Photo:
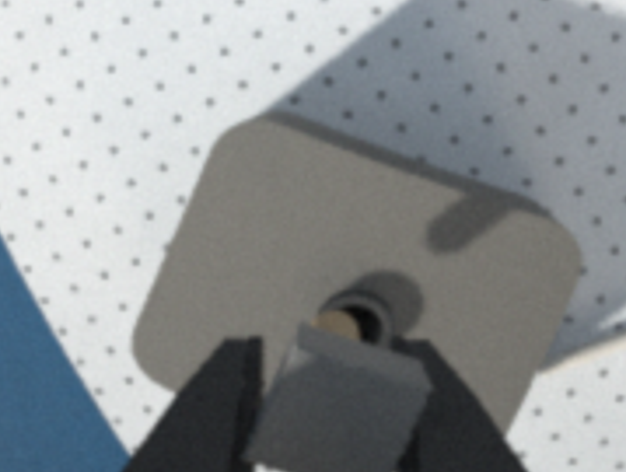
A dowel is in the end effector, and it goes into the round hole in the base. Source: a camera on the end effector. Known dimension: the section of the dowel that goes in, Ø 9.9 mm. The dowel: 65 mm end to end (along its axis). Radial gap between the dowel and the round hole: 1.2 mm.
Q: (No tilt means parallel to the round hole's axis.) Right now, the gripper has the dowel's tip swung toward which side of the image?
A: Left
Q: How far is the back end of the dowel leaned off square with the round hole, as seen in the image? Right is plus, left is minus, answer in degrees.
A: 2.9°
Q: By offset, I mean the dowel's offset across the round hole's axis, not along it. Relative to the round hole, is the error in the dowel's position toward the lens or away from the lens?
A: Toward the lens
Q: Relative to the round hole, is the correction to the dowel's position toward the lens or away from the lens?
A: Away from the lens
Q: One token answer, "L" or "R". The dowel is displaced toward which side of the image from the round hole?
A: L
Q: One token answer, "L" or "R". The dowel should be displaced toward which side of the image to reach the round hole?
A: R
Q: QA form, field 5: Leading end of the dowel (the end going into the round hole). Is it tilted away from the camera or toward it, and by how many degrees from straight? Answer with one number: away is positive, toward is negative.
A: 6.0°
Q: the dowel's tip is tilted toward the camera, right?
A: no
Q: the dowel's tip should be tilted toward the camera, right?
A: yes
